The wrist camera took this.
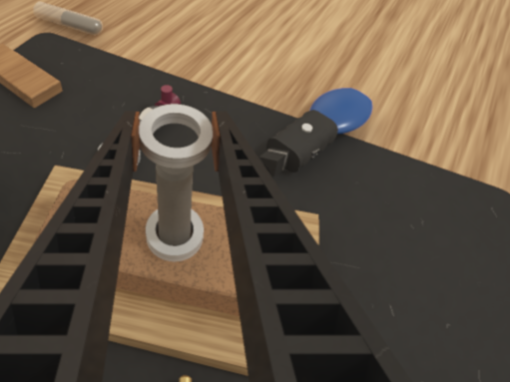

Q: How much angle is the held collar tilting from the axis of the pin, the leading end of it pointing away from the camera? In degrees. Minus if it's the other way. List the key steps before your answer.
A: Leading end at [175, 140]
10 mm back along its center line: [176, 121]
If it were straight, that would be at [175, 120]
The difference has a component of 0.3 px nearer to the camera
At about 1.97 px/mm, that's 0.3 / 1.97 = 0.2 mm
Its top leans asin(0.2 / 10) = 1° that way, so its leading end points further from the camera
=> 1
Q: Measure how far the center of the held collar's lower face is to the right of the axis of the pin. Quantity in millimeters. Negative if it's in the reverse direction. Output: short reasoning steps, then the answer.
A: Leading end at [175, 140], pin at [174, 163]
Gap along the axis ≈ 13.6 mm
Pushed straight on, it lands at [175, 164]
Its miss has a component of 0.9 px to the right
Scale that way ≈ 2.56 px/mm
Offset = 0.9 / 2.56 = 0.4 mm
=> 0.4
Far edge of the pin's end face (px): [174, 152]
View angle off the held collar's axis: 42°
